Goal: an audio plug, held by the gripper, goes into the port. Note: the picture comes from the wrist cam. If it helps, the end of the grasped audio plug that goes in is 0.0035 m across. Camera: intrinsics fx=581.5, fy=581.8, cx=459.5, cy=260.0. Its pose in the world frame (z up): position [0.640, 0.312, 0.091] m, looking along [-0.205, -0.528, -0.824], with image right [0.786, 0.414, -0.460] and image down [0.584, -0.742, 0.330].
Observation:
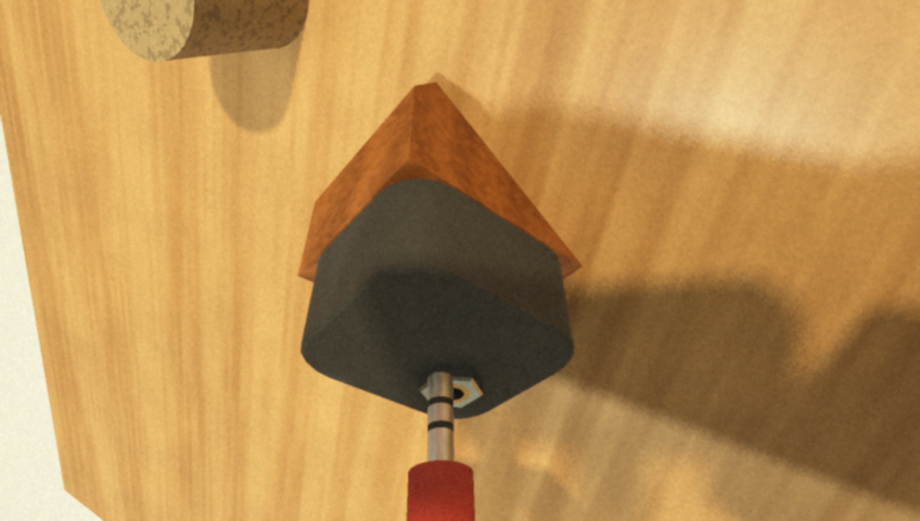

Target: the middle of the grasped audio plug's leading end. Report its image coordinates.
(440, 375)
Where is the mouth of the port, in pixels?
(450, 393)
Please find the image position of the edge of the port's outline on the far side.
(450, 400)
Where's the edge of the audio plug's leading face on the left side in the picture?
(432, 375)
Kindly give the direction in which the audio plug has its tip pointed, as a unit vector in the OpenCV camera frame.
[-0.02, -0.75, 0.67]
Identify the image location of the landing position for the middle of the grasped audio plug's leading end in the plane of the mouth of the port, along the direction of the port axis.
(440, 360)
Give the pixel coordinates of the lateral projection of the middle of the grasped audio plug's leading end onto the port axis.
(450, 408)
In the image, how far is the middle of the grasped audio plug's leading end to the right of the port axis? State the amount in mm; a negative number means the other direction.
-1.5
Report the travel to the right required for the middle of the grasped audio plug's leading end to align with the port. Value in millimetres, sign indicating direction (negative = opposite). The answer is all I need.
1.5
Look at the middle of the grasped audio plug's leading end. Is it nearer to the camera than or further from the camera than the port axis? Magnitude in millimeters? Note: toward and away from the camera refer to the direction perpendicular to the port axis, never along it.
nearer, 9.6 mm
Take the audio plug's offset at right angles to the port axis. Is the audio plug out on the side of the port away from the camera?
No
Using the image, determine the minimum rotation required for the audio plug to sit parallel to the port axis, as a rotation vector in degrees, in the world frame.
[0, -1, 0]
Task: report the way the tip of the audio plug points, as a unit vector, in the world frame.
[-0.59, 0.19, -0.78]
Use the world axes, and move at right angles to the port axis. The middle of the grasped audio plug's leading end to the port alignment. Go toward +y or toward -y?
-y
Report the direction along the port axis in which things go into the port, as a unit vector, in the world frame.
[-0.58, 0.19, -0.79]
